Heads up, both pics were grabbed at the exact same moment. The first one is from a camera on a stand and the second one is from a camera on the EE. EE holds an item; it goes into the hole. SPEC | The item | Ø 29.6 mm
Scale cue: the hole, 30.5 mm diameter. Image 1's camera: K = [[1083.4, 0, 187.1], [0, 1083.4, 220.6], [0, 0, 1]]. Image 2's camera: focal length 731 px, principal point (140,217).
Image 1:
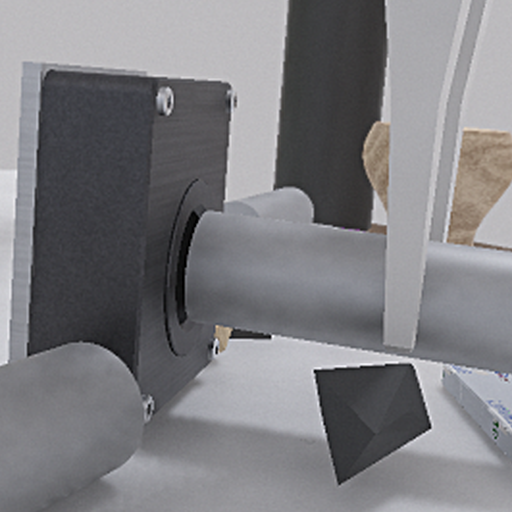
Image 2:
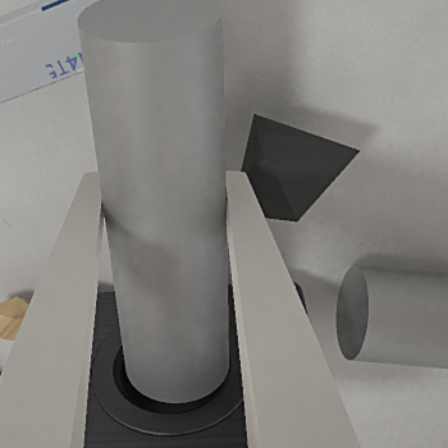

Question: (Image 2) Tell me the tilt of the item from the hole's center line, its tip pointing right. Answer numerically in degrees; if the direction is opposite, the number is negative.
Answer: -1

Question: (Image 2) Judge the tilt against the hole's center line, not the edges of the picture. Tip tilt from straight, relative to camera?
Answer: 2° toward the camera.

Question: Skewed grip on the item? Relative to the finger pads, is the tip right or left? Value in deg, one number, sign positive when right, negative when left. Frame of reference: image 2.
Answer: 4

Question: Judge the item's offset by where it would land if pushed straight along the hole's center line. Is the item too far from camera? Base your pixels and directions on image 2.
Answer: No

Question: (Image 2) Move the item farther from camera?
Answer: Yes

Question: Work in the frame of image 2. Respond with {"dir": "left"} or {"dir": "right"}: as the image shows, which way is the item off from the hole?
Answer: {"dir": "right"}

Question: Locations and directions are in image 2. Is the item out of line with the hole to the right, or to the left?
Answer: right
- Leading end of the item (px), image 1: (201,266)
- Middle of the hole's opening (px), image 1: (194,268)
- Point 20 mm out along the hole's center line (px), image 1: (267,276)
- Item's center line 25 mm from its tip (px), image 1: (294,280)
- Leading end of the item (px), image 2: (177,361)
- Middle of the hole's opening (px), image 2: (171,365)
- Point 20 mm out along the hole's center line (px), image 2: (165,316)
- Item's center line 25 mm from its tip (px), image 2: (172,297)
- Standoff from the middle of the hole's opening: 2 mm
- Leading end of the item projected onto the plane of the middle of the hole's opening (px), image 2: (177,367)
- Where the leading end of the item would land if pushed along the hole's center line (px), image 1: (192,265)

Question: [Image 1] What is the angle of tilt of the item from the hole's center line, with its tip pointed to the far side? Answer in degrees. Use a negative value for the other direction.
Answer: 1
